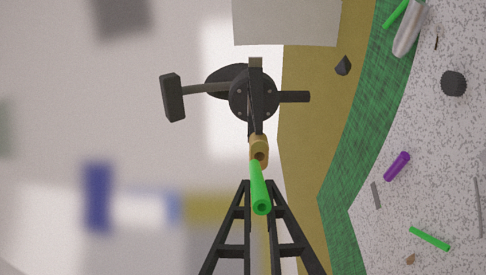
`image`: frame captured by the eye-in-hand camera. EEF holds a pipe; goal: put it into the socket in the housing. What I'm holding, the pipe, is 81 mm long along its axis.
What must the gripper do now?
Swing the pipe's rear end 2° to the left and 19° away from the viewer, pivoting on its leading end. Move the pipe 5 mm to the right. Then slide it straight in.
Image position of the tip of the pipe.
(254, 164)
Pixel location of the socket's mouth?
(259, 156)
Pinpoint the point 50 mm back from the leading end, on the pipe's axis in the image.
(257, 185)
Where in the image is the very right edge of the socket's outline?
(265, 156)
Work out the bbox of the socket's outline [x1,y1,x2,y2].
[254, 151, 265, 161]
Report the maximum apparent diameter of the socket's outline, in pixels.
11 px
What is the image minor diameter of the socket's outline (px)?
9 px
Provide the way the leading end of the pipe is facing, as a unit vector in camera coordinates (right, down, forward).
[0.00, -0.11, 0.99]
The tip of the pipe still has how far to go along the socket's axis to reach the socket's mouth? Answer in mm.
13 mm
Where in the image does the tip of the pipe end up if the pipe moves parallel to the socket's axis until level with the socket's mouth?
(253, 156)
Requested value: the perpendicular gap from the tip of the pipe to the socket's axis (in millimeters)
5 mm
